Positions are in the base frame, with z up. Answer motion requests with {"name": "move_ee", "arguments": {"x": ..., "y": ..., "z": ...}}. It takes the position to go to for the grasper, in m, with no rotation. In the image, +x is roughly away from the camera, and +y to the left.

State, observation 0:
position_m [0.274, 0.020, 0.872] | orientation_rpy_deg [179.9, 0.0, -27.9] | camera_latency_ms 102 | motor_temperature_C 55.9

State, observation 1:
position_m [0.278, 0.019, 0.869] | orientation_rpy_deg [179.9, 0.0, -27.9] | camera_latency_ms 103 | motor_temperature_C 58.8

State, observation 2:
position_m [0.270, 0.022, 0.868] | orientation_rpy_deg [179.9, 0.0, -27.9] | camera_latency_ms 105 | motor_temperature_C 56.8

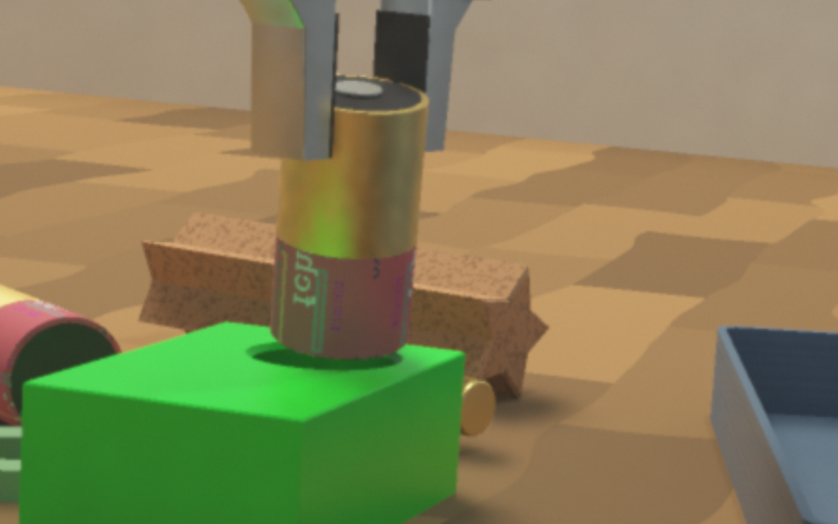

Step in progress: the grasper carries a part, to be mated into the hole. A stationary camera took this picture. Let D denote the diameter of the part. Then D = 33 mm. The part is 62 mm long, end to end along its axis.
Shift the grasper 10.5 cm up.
{"name": "move_ee", "arguments": {"x": 0.270, "y": 0.022, "z": 0.973}}
